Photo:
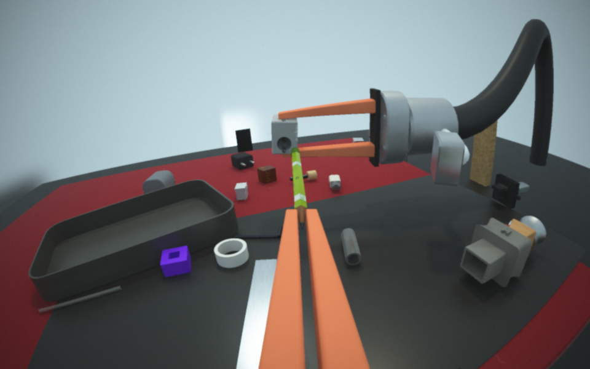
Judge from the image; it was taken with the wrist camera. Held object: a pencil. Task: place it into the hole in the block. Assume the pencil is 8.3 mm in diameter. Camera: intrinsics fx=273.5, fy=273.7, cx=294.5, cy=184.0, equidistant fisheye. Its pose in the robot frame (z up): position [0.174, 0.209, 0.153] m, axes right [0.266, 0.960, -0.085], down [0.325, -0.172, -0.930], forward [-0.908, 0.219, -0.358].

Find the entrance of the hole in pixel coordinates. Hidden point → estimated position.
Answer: [284, 143]

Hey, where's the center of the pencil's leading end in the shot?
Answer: [295, 151]

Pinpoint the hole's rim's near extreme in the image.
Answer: [284, 136]

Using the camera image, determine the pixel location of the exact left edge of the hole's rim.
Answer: [276, 143]

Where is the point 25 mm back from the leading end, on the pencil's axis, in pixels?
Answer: [295, 159]

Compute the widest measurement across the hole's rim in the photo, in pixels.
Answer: 15

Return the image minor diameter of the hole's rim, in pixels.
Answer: 14

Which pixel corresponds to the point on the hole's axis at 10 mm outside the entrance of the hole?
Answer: [284, 146]

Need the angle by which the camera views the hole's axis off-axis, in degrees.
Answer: 17

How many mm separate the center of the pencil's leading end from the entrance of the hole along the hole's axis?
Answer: Unclear from this far: roughly 0 to 29 mm. A closer look would settle it.

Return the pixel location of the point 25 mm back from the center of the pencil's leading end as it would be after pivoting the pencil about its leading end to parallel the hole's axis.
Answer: [295, 159]

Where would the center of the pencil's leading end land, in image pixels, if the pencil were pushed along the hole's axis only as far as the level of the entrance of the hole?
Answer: [294, 147]

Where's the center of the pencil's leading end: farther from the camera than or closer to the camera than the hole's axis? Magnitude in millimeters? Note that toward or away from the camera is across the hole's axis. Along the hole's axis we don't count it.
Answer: 4.1 mm farther

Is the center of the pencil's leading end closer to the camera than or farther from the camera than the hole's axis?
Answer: Farther

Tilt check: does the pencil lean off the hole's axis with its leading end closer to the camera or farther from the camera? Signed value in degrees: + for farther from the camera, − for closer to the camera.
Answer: 1

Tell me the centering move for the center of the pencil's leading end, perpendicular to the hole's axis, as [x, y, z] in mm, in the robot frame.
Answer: [-2.3, -10.4, 4.9]

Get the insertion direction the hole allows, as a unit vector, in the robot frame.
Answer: [-0.97, 0.25, 0.08]

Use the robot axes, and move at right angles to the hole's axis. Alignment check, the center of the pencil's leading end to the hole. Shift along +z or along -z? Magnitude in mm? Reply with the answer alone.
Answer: 4.9 mm +z

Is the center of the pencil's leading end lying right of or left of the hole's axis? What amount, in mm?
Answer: 11.0 mm right

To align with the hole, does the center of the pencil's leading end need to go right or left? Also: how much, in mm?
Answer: 11.0 mm left

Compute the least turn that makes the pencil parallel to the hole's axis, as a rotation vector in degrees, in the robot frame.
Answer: [0, 1, 0]
